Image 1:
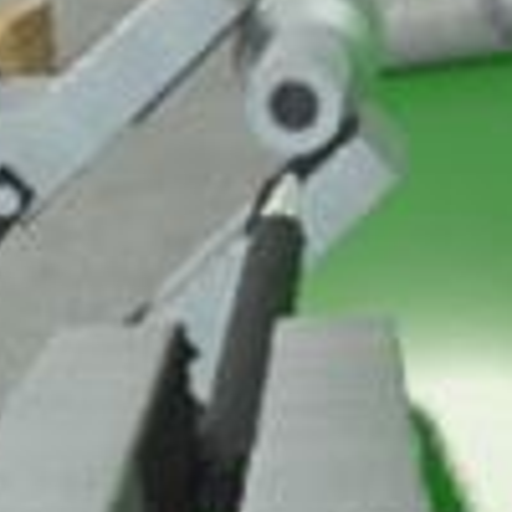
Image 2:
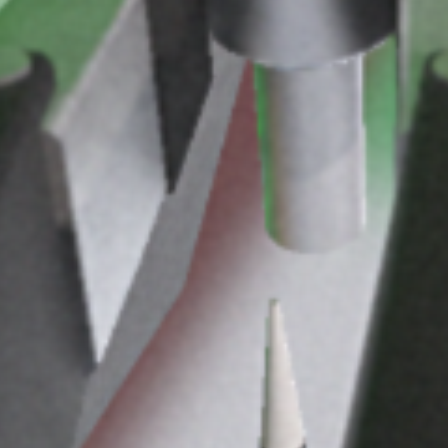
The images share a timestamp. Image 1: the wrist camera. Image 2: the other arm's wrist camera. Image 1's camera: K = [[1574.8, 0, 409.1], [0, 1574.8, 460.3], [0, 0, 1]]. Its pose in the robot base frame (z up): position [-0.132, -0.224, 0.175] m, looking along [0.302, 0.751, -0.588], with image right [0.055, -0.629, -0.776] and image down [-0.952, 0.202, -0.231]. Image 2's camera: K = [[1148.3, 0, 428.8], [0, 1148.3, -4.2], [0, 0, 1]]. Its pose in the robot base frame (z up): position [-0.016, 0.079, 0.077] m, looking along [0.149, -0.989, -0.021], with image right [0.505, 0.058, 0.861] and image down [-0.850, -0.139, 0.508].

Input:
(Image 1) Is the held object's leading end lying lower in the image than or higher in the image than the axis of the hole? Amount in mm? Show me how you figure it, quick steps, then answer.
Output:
Tip at (290,177), hole at (293,106)
Gap along the axis ≈ 9.0 mm
Pushed straight in, it lands at (295,159)
Its miss has a component of 53.4 px toward the bottom of the picture
Scale that way ≈ 7.5 px/mm
Offset = 53.4 / 7.5 = 7.1 mm
Final answer: lower, 7.1 mm
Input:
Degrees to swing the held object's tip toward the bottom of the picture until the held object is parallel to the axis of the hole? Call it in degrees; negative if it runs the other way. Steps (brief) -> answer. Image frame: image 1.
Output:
Tip at (290,177)
50 mm back along its center line: (263,312)
If it were straight, that would be at (255,311)
The difference has a component of 0.6 px toward the bottom of the picture
At about 9.49 px/mm, that's 0.6 / 9.49 = 0.1 mm
Its rear end leans asin(0.1 / 50) = 0° that way
Final answer: 0
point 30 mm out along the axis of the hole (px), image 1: (276,165)
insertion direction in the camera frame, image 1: [0.00, -0.43, 0.90]
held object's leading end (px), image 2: (273,301)
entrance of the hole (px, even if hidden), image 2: (315,220)
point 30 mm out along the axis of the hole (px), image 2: (324,391)
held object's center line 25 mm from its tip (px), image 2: (282,438)
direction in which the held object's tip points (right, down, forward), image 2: [0.02, -0.88, -0.48]
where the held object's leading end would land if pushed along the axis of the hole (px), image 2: (269,245)
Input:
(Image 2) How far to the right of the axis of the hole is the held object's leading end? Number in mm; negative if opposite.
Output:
-5.9
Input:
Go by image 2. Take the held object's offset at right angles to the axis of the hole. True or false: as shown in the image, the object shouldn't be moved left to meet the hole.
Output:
True
